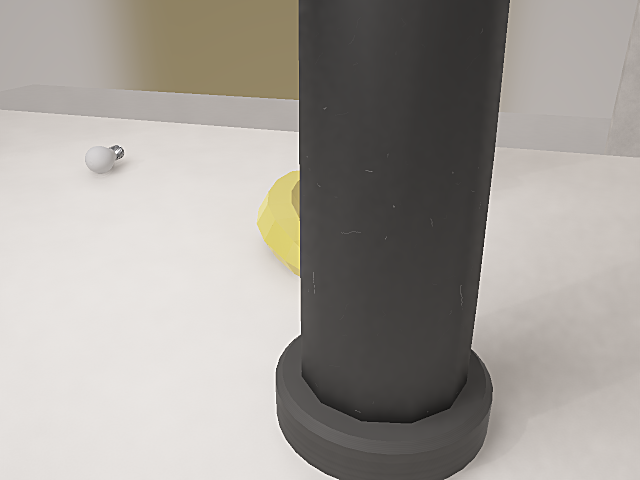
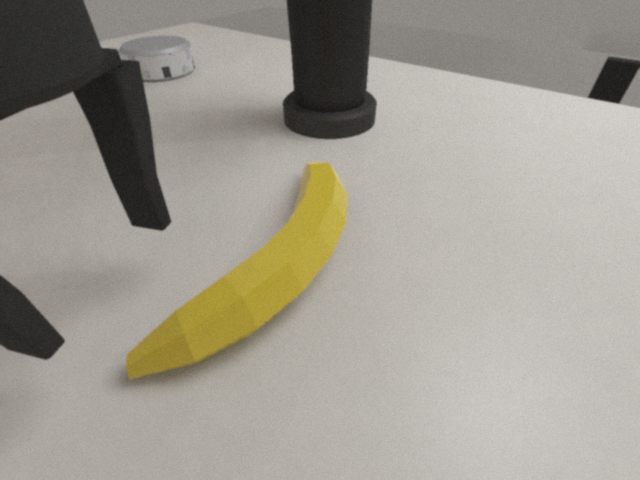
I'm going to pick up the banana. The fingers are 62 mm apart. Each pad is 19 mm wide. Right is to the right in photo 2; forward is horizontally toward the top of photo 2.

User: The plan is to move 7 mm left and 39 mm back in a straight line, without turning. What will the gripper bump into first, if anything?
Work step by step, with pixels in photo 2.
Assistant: Path of the gripper's tip: (103, 273) to (33, 356)
Height above the table: 32 mm to 32 mm
Nothing is in the way.
Answer: Nothing
